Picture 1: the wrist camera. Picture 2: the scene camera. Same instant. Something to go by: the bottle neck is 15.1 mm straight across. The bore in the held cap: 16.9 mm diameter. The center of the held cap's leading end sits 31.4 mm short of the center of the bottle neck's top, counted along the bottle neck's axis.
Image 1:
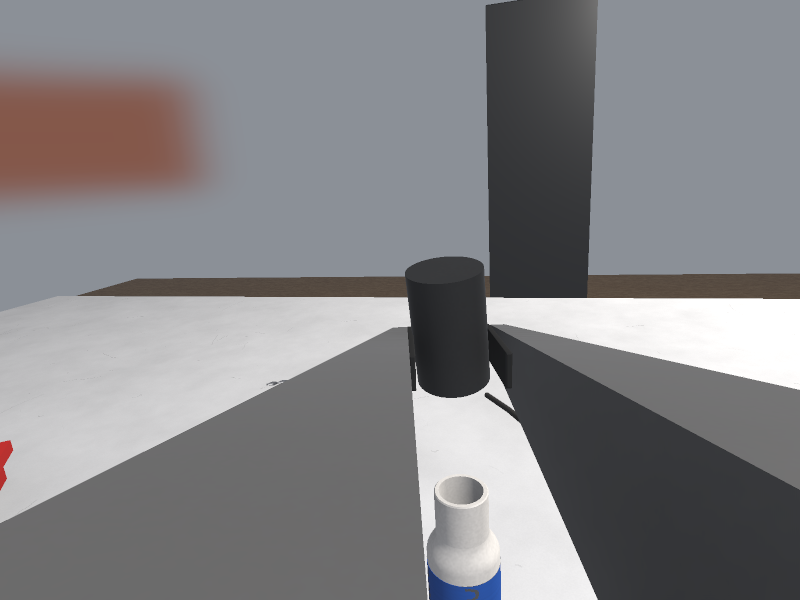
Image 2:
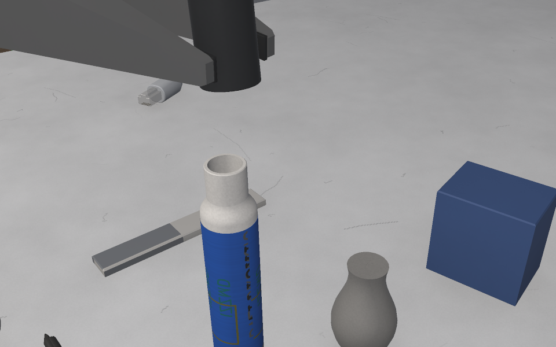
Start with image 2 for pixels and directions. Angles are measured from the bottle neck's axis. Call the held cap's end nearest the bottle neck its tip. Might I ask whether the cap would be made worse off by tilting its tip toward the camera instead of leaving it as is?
Yes
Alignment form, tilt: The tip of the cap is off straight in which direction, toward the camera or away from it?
The tip is off straight by 9° toward the camera.
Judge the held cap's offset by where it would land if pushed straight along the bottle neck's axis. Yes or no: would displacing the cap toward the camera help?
No
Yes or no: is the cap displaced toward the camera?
Yes
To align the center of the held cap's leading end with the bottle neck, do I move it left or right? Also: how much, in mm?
3.6 mm left
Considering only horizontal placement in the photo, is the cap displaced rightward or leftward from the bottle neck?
It's displaced rightward.
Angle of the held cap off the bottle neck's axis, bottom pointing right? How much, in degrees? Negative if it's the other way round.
+3
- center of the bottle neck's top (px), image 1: [460, 489]
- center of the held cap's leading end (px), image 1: [453, 377]
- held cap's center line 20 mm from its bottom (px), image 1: [447, 311]
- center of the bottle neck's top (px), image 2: [225, 163]
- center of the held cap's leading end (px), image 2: [230, 83]
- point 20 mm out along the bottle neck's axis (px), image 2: [221, 111]
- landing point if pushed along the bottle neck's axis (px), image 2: [236, 168]
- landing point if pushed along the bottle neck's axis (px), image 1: [457, 478]
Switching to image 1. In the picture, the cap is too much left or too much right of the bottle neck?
Too much left
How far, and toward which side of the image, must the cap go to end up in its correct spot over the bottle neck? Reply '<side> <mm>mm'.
right 0.8mm
